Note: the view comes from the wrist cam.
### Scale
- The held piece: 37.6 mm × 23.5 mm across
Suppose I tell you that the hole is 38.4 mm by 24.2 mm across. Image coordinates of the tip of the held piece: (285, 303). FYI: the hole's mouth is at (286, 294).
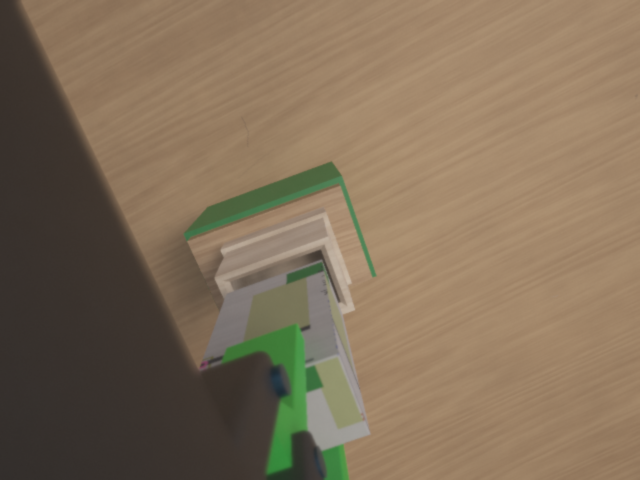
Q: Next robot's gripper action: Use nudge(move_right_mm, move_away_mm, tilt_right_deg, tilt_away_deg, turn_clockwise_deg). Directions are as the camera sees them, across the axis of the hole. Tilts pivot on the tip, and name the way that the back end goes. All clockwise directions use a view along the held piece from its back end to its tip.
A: nudge(0.1, 0.0, 0, 0, 0)
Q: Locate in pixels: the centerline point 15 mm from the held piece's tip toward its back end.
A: (284, 321)
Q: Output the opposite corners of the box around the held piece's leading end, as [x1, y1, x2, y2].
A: [226, 259, 342, 345]
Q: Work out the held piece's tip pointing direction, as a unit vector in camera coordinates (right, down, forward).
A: [-0.05, -0.27, 0.96]
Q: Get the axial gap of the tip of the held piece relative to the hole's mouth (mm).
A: 9 mm
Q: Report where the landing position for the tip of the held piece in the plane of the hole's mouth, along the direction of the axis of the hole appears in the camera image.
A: (285, 294)
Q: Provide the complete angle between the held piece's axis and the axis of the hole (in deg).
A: 0°
